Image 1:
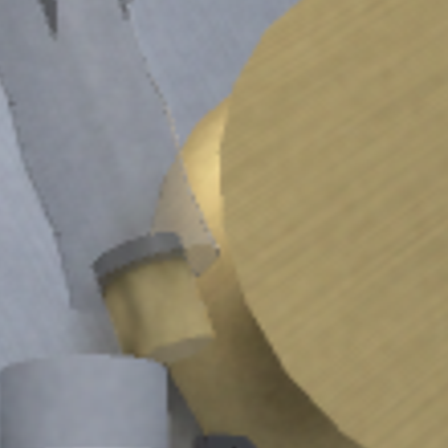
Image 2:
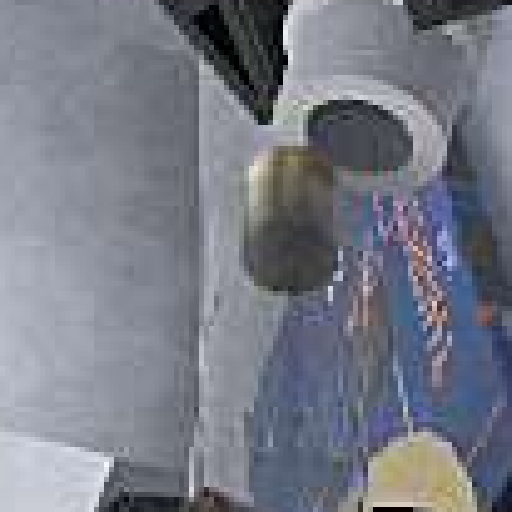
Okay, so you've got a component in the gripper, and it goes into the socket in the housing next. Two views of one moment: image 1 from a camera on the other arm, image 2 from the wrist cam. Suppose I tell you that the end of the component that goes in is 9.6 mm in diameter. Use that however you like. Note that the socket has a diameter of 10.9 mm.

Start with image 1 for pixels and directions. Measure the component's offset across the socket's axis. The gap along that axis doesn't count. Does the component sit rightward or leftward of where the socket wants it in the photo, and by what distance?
Rightward, 9 mm
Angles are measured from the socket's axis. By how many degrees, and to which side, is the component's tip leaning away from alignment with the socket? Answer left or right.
17 degrees, right
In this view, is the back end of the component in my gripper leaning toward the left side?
Yes
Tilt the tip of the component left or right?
Left
